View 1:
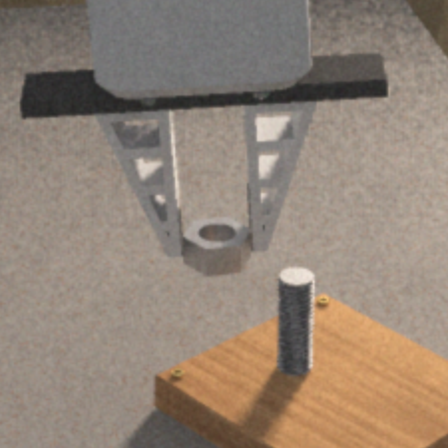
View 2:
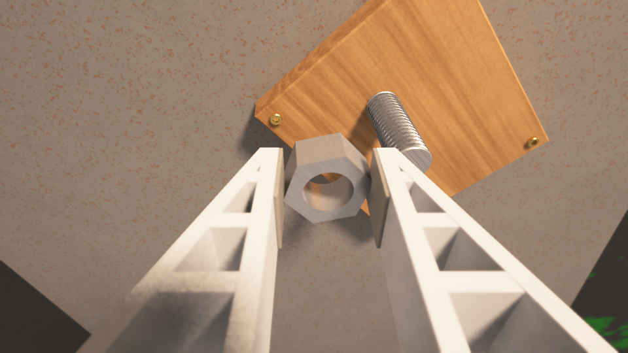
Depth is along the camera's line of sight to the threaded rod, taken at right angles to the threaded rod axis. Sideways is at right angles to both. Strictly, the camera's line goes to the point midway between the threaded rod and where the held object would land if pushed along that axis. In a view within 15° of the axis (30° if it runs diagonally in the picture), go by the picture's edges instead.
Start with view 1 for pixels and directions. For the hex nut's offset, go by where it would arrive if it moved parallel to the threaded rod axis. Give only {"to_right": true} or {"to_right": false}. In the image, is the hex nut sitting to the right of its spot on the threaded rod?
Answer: {"to_right": false}
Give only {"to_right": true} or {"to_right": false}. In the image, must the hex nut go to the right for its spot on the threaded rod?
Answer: {"to_right": true}
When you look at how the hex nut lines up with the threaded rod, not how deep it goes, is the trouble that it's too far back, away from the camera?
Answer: Yes
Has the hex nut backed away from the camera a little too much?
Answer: Yes
